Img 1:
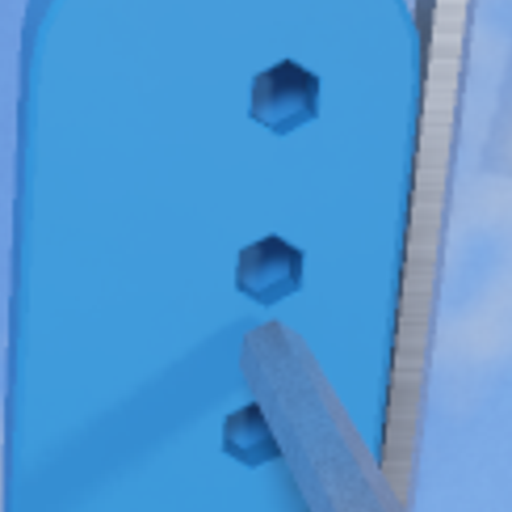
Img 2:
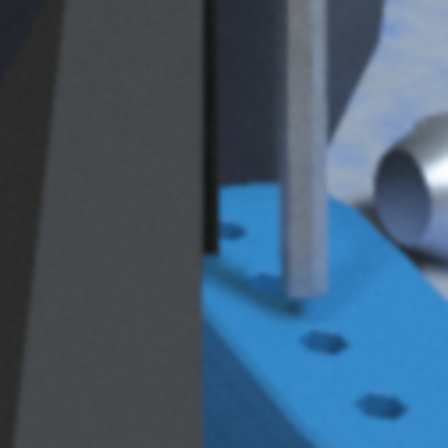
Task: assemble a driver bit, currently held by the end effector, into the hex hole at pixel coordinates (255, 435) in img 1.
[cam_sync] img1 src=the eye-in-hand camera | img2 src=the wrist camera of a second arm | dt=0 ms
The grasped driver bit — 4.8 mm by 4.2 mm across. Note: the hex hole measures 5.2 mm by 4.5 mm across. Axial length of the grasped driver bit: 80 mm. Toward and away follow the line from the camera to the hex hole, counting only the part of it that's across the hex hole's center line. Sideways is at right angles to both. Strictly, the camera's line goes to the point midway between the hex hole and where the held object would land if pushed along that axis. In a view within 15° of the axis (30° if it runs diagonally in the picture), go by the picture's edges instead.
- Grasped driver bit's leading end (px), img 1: (269, 349)
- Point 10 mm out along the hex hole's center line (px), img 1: (274, 475)
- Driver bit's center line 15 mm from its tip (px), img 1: (315, 433)
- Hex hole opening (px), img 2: (271, 282)
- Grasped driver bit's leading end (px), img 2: (303, 292)
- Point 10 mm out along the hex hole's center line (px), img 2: (282, 192)
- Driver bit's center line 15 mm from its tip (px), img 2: (302, 147)
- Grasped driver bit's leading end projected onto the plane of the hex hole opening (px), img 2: (300, 316)
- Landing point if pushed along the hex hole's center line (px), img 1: (264, 340)

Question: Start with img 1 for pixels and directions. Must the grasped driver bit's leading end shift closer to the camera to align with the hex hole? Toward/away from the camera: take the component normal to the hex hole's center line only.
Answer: No

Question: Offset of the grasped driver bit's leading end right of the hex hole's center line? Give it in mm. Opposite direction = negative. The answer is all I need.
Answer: 4

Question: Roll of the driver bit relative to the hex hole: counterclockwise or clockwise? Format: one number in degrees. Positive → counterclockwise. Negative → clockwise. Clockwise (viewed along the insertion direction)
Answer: -2

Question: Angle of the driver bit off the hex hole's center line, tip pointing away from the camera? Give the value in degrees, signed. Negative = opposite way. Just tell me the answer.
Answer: -9

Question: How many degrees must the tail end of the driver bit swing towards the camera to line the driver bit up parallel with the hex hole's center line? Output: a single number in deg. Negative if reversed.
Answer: 9

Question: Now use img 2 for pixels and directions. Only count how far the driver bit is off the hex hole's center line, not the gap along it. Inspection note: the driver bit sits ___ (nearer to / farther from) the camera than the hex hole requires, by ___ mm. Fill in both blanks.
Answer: Nearer to, 6 mm

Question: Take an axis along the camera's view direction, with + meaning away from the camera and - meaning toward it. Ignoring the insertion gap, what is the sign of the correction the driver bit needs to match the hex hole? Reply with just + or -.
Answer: +
